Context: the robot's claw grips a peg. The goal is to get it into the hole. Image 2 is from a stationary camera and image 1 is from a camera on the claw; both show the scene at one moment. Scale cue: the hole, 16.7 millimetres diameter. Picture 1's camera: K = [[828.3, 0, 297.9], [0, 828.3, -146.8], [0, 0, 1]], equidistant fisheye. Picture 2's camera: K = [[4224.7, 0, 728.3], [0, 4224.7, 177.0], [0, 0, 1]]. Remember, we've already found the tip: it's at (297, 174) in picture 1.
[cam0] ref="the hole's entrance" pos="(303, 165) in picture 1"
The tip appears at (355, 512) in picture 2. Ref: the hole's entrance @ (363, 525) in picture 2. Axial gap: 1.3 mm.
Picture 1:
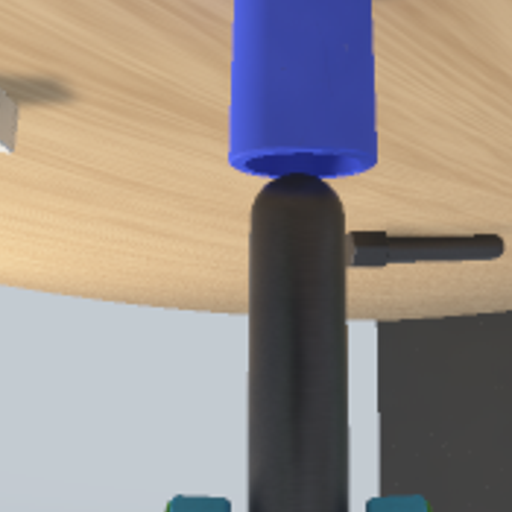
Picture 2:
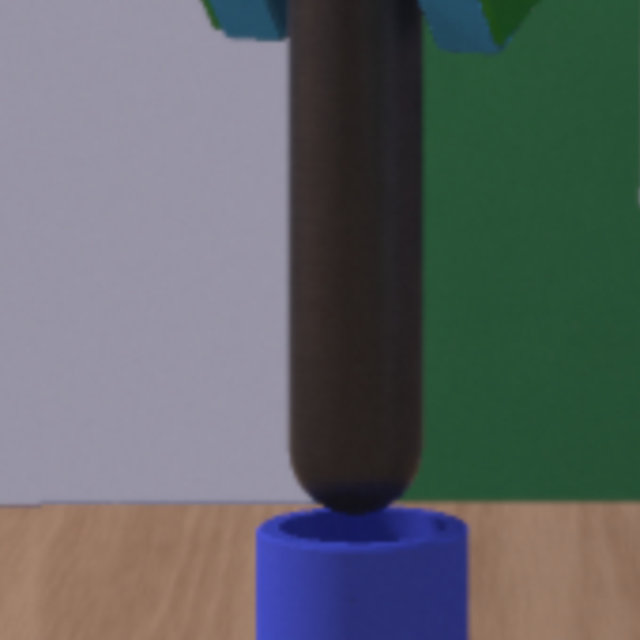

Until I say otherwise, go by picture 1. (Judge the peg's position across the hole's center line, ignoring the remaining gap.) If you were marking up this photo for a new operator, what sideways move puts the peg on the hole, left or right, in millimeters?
Right, 1 mm

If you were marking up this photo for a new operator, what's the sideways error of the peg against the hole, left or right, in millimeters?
Left, 1 mm

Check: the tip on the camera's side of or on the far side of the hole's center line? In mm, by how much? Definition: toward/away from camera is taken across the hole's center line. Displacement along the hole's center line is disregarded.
0 mm

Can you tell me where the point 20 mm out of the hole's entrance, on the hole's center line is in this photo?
(303, 303)

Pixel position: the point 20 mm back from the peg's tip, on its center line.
(297, 312)

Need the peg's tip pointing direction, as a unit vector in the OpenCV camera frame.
[0.00, -0.83, 0.56]

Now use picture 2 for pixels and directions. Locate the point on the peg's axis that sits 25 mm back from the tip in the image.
(355, 264)

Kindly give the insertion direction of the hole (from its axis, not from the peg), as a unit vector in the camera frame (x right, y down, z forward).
[-0.01, 0.99, 0.12]

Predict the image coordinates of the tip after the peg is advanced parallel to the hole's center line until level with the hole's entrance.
(355, 525)

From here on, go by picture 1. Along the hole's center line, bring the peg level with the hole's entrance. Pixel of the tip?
(297, 165)
